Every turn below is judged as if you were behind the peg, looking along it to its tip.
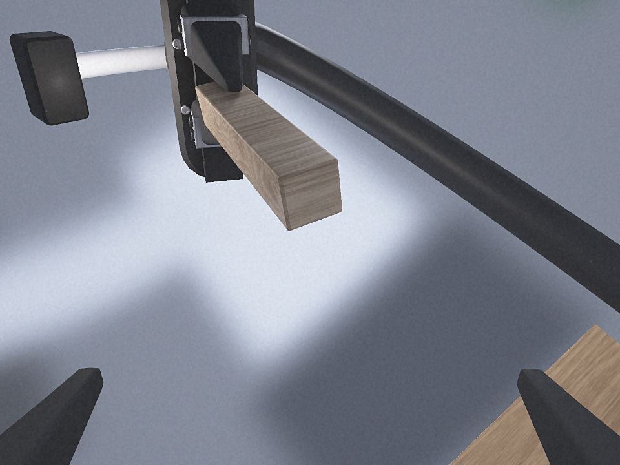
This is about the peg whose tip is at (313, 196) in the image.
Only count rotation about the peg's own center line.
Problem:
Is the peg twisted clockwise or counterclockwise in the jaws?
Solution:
clockwise
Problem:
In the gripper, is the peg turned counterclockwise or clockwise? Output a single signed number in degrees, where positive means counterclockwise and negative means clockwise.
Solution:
-9
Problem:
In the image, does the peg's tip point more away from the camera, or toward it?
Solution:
toward
